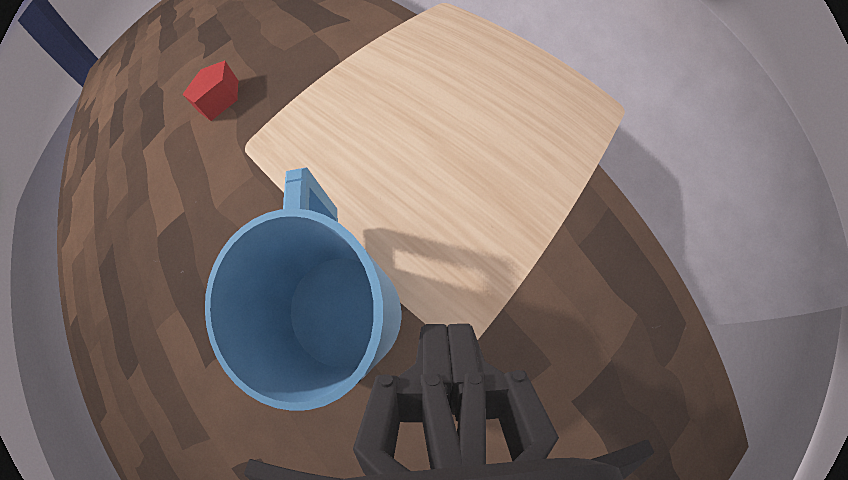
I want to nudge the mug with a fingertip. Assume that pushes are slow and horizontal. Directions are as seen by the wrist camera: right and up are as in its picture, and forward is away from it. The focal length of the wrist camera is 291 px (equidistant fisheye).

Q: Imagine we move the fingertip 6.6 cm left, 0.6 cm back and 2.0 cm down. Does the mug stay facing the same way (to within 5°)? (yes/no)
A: no

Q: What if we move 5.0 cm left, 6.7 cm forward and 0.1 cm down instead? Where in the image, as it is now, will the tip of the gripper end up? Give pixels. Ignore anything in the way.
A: [362, 307]

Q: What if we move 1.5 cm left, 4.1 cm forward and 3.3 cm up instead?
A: [414, 260]
